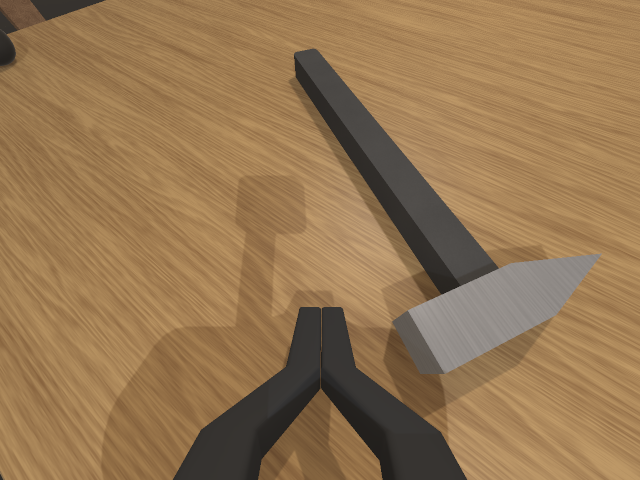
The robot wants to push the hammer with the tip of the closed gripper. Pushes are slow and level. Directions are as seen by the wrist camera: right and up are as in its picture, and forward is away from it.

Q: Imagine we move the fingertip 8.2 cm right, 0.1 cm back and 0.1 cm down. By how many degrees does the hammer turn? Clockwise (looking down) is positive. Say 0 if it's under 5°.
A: -32

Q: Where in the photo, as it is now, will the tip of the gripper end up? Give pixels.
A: [510, 322]

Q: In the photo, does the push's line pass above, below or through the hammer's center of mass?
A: Below it

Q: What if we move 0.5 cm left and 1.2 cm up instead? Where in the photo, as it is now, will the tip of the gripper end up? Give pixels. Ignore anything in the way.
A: [309, 290]

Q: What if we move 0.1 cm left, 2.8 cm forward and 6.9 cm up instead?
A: [318, 176]

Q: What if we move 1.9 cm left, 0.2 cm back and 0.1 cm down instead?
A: [277, 322]
